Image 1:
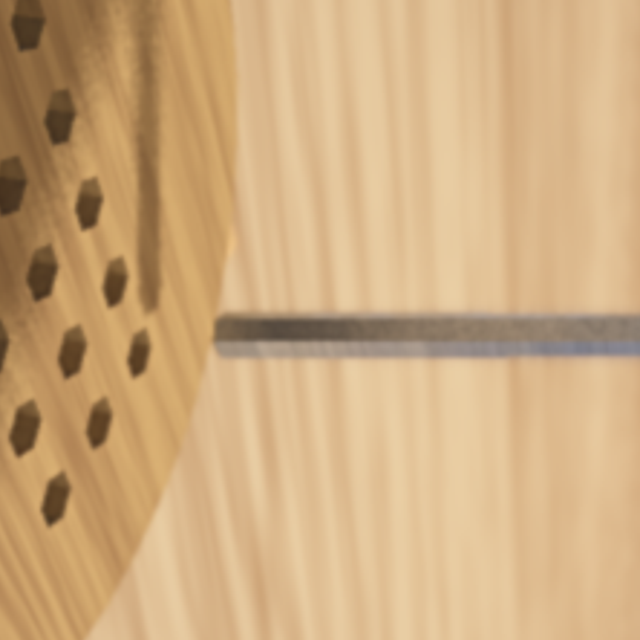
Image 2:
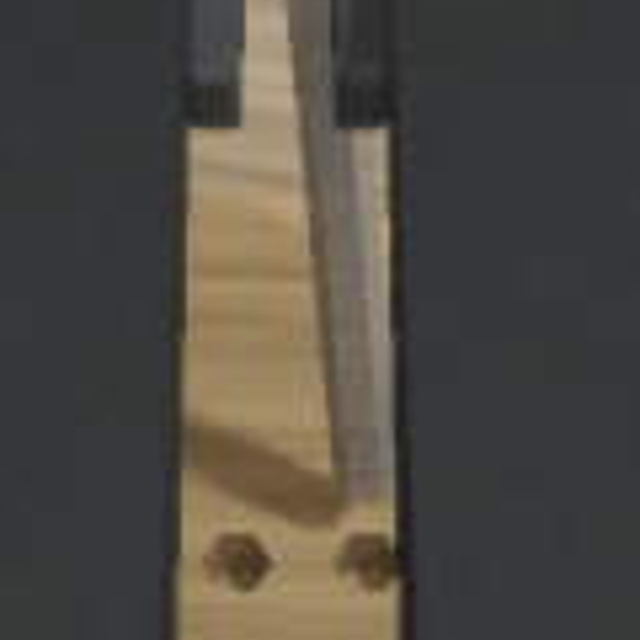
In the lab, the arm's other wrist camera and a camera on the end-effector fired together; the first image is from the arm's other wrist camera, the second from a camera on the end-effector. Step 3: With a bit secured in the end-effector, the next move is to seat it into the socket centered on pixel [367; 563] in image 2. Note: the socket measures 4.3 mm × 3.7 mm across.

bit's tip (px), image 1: (219, 335)
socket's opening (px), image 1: (139, 353)
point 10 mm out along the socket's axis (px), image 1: (273, 368)
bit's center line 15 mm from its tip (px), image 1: (417, 335)
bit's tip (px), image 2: (366, 478)
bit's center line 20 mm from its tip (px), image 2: (347, 263)
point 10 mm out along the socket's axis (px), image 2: (371, 479)
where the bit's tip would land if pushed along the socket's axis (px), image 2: (365, 520)
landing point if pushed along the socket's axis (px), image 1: (153, 327)
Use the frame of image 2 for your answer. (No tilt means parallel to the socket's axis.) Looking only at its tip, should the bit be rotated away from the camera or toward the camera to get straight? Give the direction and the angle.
Away from the camera, 5.6°
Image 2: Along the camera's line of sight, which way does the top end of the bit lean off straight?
Away from the camera
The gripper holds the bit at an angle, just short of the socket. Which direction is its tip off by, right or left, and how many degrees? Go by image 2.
Right, 4.3 degrees
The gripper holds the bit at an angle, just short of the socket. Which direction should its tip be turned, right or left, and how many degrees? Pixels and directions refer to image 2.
Left, 4.3 degrees
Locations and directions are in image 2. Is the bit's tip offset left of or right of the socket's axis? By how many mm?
0 mm
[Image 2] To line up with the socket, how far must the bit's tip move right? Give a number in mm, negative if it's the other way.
0
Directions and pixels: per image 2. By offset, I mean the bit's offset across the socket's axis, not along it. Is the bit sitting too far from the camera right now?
Yes
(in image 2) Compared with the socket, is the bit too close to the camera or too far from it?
Too far
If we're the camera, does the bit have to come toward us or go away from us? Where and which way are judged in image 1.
toward us
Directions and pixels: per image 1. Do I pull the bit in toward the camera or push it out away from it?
Pull it in toward the camera, 2 mm.
